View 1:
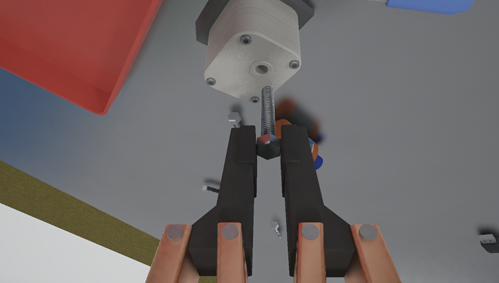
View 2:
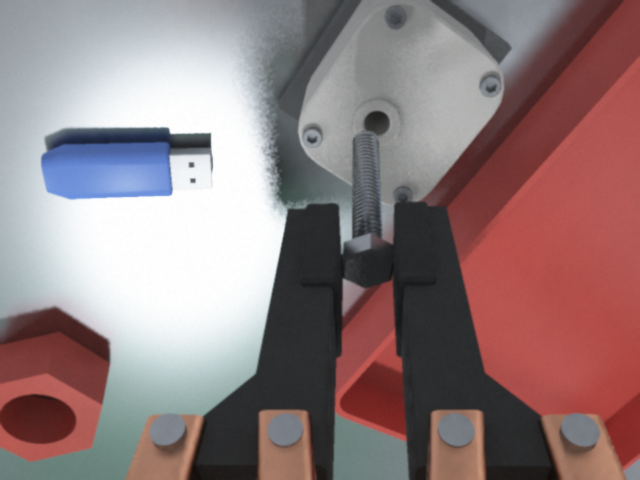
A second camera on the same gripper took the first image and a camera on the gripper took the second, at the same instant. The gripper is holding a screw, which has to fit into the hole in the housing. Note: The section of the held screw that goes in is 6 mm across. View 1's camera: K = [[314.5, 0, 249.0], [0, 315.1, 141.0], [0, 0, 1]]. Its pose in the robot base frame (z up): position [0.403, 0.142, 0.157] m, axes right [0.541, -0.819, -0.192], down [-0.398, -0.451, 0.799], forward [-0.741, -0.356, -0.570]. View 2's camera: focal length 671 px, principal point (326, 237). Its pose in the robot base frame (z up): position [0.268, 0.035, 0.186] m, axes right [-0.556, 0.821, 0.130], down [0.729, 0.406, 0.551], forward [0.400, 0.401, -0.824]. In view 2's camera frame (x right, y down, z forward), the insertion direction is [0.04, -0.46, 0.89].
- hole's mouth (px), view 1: (261, 70)
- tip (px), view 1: (267, 90)
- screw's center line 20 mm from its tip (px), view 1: (268, 117)
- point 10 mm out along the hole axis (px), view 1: (261, 86)
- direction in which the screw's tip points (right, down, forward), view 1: [0.03, -0.70, 0.72]
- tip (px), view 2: (365, 140)
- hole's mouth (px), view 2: (377, 124)
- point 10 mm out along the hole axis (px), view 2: (378, 137)
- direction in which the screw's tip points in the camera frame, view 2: [0.03, -0.70, 0.72]
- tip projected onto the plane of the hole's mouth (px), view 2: (364, 123)
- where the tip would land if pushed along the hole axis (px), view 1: (267, 70)
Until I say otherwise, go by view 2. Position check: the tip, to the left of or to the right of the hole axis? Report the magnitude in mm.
left, 3 mm
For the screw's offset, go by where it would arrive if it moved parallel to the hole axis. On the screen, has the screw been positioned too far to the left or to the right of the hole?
It has been positioned too far to the left.
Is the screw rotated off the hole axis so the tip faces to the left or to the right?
right
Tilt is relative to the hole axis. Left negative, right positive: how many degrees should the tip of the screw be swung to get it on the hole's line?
-2°
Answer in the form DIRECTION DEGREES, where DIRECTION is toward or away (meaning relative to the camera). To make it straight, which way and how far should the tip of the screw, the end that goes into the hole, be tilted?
away 17
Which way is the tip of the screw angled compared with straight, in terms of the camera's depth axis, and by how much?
Toward the camera, 17°
